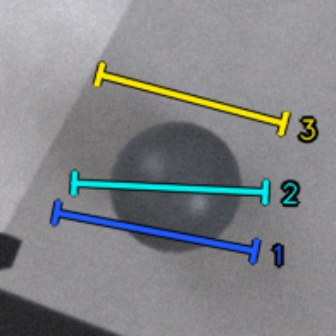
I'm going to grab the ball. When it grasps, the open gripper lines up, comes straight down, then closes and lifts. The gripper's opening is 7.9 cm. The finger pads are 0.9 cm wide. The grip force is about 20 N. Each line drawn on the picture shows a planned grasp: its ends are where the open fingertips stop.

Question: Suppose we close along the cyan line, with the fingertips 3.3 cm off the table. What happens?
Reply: It's held firmly, and lifts cleanly.
